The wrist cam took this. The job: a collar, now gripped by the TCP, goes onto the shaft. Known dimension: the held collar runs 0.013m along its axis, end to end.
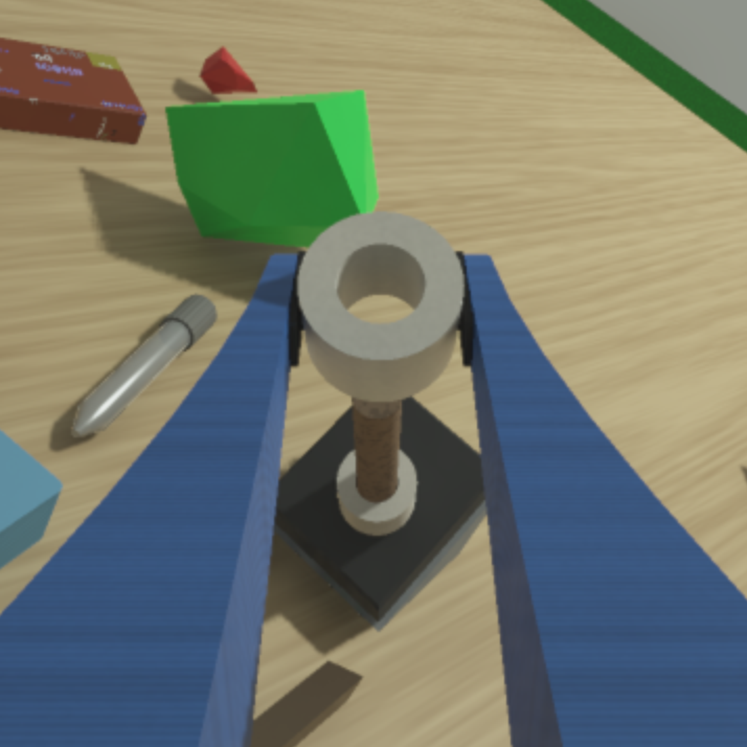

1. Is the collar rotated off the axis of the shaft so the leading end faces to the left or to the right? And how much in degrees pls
0°

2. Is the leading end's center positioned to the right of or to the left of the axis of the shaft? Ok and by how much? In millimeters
0.5 mm right

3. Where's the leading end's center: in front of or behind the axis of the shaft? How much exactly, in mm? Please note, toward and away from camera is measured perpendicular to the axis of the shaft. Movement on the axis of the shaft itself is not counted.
15.7 mm in front

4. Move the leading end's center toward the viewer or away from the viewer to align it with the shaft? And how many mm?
15.7 mm away
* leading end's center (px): (380, 331)
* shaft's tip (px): (376, 394)
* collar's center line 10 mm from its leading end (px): (380, 293)
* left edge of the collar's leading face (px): (305, 331)
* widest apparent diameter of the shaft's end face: 51 px
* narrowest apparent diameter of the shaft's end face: 48 px
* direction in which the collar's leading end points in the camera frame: [0.00, 0.49, 0.87]
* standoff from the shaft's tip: 61.6 mm
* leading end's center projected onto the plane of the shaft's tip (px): (379, 482)
